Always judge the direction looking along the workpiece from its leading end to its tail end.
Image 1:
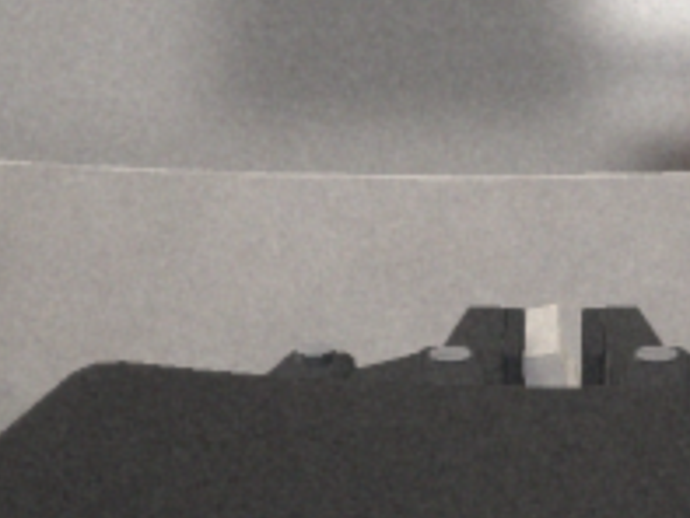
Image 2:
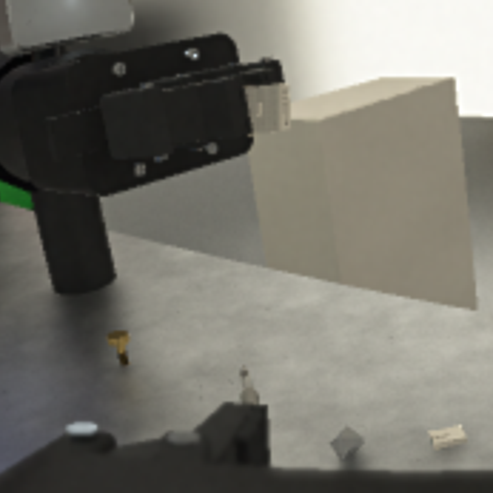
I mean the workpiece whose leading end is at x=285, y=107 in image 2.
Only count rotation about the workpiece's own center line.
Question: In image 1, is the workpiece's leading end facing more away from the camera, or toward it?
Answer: away
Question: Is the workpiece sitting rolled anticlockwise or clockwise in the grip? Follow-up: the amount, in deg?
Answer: clockwise, 12°
